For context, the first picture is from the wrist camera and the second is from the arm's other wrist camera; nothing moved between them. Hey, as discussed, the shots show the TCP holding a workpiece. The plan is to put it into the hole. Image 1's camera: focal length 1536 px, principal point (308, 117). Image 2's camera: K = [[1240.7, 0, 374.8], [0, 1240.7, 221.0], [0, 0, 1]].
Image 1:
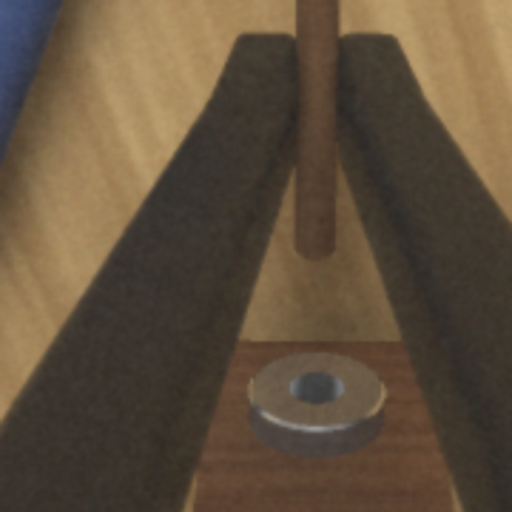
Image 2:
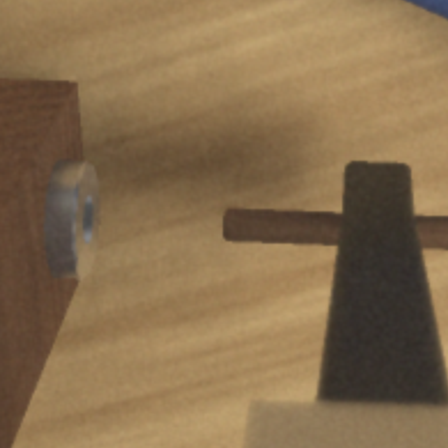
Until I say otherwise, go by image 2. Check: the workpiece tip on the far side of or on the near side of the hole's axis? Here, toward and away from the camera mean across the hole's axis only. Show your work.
Image 2: tip at (224, 224), hole at (88, 219)
Image 1: tip at (314, 252), hole at (316, 387)
Let g be the gap along the axis, d the offset away from image 2's camera, and s the offset downward in image 2
s ≈ 0.0 mm
In image 2 it looks 18.7 mm out along the axis: 0.98 g + 0.21 d = 18.7
In image 1 it looks -0.4 mm across the axis (right is positive): 0.47 d + 0.88 s = -0.4
Solving: g = 19.3 mm, d = -0.9 mm
Answer: Near side
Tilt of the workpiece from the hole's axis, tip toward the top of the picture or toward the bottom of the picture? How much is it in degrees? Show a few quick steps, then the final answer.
Tip at (224, 224)
30 mm back along its center line: (435, 232)
If it were straight, that would be at (436, 232)
The difference has a component of 0.5 px toward the bottom of the picture
At about 7.05 px/mm, that's 0.5 / 7.05 = 0.1 mm
Its rear end leans asin(0.1 / 30) = 0° that way
Answer: 0°
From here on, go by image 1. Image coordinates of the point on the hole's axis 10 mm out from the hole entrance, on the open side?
(317, 317)
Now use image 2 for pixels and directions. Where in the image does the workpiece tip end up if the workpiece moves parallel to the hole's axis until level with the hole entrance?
(86, 219)
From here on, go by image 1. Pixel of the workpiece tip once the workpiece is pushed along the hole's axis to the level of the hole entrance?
(313, 391)
